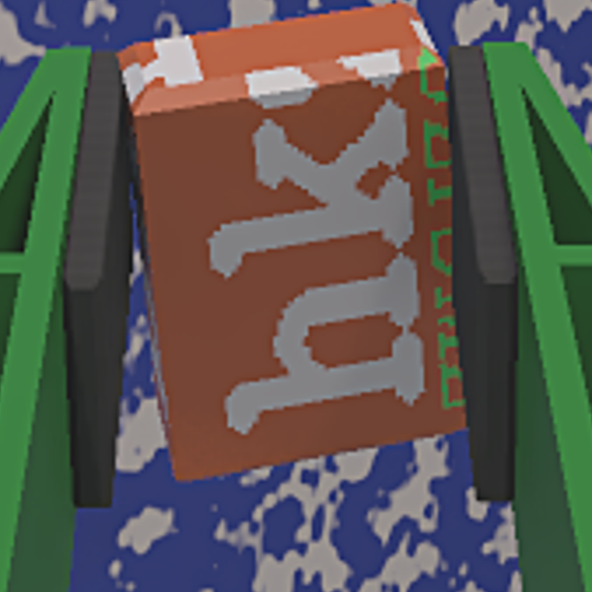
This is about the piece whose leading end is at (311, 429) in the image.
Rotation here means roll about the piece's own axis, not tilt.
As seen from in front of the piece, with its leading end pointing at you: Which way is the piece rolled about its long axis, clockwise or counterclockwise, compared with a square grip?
Clockwise
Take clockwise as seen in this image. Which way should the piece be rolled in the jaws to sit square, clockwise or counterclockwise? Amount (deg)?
Clockwise, 10.1°
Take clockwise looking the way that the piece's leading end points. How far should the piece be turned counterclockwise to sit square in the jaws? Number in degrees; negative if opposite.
-10.1
